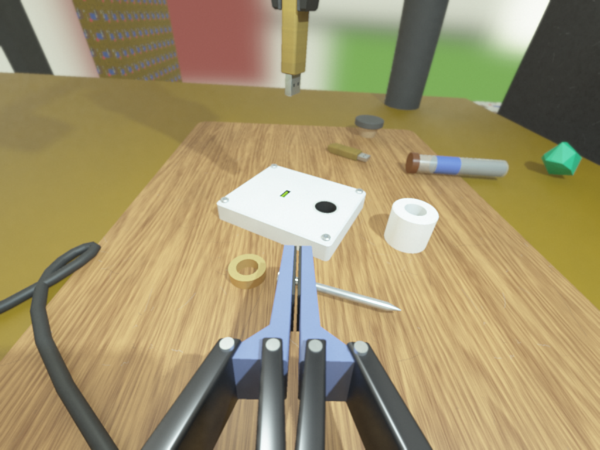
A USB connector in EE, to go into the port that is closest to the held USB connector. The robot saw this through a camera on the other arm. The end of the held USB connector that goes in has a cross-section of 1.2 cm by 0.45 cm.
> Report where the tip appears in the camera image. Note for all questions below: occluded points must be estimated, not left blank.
[292, 93]
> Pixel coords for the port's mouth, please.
[285, 193]
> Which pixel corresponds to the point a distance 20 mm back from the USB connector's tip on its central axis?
[294, 57]
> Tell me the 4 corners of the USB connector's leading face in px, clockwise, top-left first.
[284, 95], [294, 91], [300, 92], [290, 96]
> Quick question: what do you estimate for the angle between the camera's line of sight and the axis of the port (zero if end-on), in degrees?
58.6
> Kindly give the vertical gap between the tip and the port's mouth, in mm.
80.6
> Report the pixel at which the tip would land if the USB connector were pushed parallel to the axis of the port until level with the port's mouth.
[289, 201]
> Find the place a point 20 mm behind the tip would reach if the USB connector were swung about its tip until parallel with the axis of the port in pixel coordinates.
[293, 57]
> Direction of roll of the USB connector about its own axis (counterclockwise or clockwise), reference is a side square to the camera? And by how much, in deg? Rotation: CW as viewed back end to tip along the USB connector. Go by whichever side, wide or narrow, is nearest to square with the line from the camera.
28.9 deg clockwise
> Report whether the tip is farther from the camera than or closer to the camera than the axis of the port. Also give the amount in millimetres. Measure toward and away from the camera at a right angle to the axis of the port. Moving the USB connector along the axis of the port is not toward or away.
11.8 mm closer
